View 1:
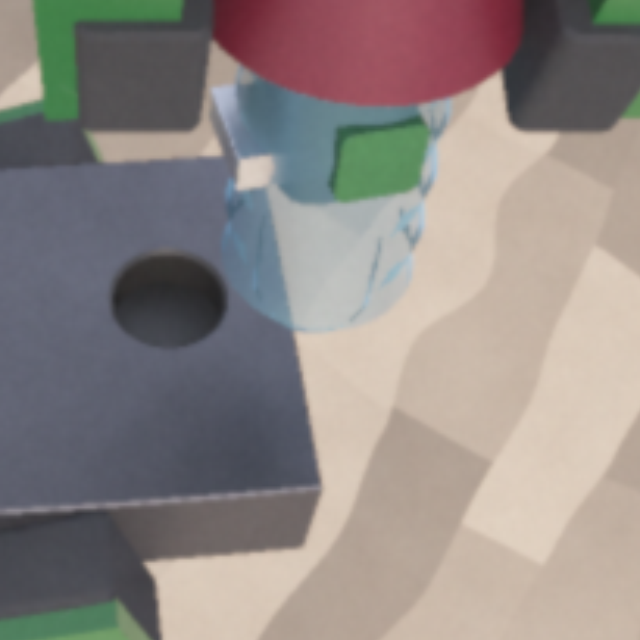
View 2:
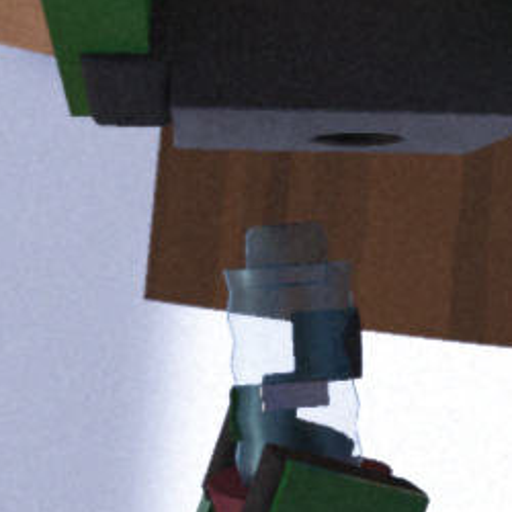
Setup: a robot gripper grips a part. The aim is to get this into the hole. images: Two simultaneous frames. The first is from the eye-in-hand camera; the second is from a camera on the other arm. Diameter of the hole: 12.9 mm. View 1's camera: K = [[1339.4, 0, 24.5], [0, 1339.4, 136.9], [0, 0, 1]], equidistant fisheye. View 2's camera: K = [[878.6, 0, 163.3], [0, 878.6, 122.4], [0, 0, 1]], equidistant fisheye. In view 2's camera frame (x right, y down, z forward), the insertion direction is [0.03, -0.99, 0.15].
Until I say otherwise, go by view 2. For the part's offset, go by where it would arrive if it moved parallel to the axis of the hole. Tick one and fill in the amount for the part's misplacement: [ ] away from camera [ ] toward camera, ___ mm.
Away from camera, 12.4 mm

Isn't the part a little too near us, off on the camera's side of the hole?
No

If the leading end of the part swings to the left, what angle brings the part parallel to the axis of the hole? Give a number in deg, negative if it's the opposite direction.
-5

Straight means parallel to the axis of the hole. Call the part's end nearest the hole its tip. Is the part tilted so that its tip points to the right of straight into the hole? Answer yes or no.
no
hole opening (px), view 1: [168, 296]
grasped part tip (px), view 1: [311, 293]
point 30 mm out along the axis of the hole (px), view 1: [179, 123]
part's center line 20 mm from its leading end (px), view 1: [333, 157]
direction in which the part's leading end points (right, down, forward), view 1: [0.05, 0.72, 0.69]
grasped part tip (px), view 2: [284, 225]
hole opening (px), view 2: [356, 139]
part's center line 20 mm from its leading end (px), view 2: [293, 353]
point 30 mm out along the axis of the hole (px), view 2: [354, 353]
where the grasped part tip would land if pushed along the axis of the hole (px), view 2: [285, 150]
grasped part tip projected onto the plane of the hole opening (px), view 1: [298, 351]
